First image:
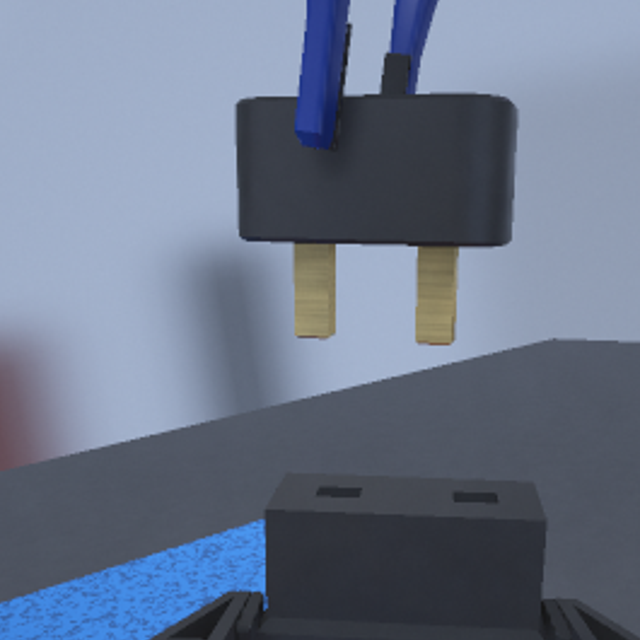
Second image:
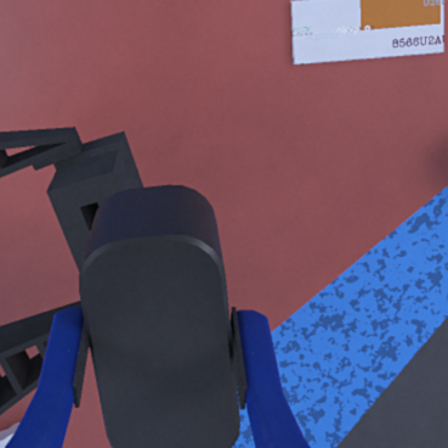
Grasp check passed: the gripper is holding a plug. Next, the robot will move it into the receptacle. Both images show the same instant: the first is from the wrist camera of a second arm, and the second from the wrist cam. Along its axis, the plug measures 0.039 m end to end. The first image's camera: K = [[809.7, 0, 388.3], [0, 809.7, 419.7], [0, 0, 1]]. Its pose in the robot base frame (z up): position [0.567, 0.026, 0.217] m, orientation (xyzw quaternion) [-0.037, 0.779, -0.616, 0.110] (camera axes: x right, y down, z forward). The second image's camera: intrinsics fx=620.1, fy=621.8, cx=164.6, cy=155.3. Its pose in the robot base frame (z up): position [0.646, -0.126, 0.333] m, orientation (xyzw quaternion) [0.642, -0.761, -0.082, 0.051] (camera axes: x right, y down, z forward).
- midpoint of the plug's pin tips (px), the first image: (374, 340)
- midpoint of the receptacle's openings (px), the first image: (406, 494)
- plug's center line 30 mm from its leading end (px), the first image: (376, 162)
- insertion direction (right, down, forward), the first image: [-0.02, 0.97, 0.25]
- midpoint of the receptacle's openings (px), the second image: (106, 252)
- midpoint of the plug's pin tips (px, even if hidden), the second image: (164, 250)
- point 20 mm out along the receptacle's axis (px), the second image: (99, 293)
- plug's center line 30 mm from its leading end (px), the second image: (163, 329)
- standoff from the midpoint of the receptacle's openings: 22.1 mm
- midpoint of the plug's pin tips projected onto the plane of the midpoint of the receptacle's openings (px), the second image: (164, 210)
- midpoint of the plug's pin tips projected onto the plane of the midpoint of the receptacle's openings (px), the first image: (372, 459)

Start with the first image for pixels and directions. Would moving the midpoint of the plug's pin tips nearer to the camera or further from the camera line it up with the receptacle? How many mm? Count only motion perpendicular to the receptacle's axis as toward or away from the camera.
nearer, 18.8 mm

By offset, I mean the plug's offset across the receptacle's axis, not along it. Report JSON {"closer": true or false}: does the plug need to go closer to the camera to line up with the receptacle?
{"closer": true}

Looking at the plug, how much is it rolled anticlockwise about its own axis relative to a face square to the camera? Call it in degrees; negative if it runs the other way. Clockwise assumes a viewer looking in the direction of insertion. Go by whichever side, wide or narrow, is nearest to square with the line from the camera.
-15

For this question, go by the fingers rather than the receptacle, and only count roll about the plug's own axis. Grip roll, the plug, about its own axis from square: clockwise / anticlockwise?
anticlockwise

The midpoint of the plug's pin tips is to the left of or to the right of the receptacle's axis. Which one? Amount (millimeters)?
left, 6.0 mm

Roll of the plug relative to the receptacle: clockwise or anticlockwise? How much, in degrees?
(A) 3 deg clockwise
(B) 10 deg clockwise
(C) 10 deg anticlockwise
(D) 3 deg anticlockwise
B

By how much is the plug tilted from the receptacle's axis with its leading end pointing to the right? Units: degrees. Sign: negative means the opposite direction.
0
